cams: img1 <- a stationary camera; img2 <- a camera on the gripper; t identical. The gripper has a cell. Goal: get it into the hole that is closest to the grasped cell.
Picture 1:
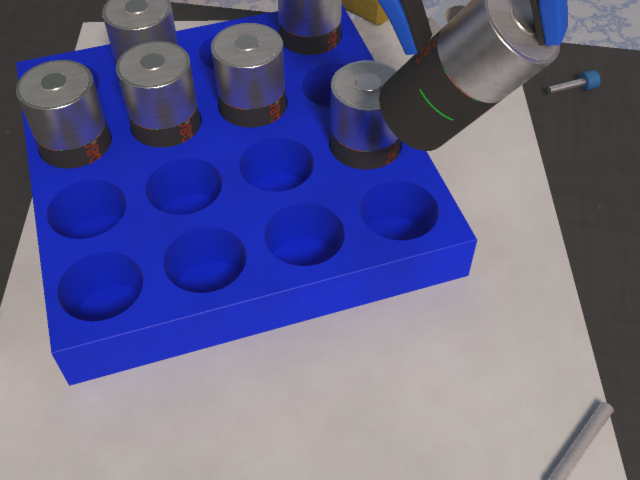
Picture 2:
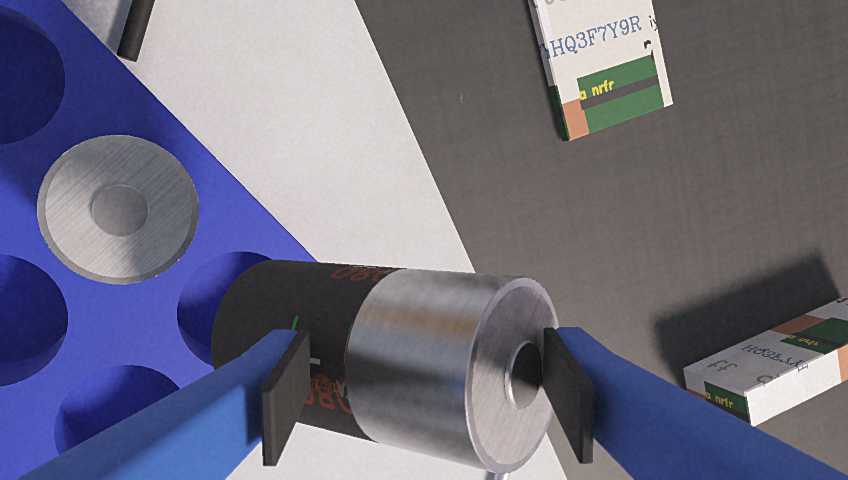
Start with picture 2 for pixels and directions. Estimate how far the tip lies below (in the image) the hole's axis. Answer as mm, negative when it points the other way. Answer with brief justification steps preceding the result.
Tip at [272, 334], hole at [240, 311]
Gap along the axis ≈ 52.0 mm
Pushed straight in, it lands at [240, 293]
Its miss has a component of 17.6 px up in the image
Scale that way ≈ 3.46 px/mm
Offset = 17.6 / 3.46 = 5.1 mm
=> -5.1
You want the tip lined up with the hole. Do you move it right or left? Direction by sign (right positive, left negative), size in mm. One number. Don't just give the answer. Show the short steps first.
Tip at [272, 334], hole at [240, 311]
Gap along the axis ≈ 52.0 mm
Pushed straight in, it lands at [240, 293]
Its miss has a component of 0.1 px left
Scale that way ≈ 3.6 px/mm
Offset = 0.1 / 3.6 = 0.0 mm
=> 0.0
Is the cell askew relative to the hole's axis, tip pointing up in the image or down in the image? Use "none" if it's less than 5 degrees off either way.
none
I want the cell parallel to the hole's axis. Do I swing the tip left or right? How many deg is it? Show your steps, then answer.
Tip at [272, 334]
50 mm back along its center line: [465, 365]
If it were straight, that would be at [329, 407]
The difference has a component of 152.5 px right
At about 5.71 px/mm, that's 152.5 / 5.71 = 26.7 mm
Its rear end leans asin(26.7 / 50) = 32° that way, so its tip points left
=> 32 degrees right
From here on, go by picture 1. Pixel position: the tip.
[413, 113]
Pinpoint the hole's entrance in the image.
[399, 209]
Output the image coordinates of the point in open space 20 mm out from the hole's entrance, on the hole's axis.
[402, 178]
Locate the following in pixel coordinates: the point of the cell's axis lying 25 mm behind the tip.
[454, 79]
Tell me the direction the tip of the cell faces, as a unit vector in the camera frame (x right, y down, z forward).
[-0.49, 0.37, 0.79]
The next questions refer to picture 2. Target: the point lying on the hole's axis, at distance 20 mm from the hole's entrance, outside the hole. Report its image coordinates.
[251, 326]
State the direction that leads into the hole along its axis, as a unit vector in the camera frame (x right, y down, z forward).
[-0.37, -0.10, 0.92]
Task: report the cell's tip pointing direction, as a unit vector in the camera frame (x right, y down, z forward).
[-0.81, -0.03, 0.59]
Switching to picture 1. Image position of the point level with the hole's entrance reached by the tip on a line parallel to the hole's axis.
[403, 201]
